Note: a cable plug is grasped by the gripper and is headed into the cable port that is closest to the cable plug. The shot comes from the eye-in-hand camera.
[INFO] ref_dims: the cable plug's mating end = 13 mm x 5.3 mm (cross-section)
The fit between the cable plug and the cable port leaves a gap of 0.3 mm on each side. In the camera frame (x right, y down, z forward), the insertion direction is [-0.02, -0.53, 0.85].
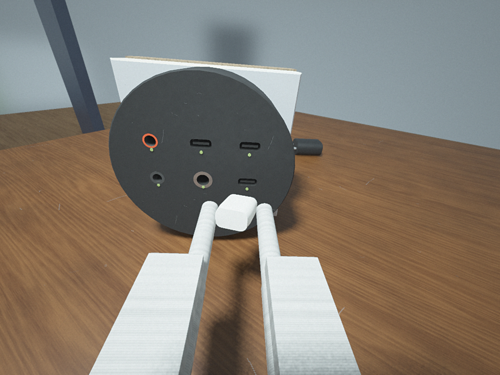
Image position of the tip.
[245, 200]
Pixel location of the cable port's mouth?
[247, 182]
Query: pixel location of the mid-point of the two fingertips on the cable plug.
[237, 207]
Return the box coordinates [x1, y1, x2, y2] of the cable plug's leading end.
[235, 194, 256, 205]
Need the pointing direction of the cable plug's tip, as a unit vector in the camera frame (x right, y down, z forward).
[0.23, -0.28, 0.93]
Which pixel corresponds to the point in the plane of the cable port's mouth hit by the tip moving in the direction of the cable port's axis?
[245, 179]
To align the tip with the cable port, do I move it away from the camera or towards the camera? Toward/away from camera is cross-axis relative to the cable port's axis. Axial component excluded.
Away
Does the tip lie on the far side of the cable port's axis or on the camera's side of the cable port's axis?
Camera's side
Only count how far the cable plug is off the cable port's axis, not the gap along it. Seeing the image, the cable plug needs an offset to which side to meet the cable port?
The right
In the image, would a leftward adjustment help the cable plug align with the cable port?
No
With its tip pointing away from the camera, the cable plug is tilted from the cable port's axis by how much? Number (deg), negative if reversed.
+15
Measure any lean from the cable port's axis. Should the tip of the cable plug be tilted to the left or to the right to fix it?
The tip should be tilted to the left.
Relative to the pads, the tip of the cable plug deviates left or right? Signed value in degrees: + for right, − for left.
+16
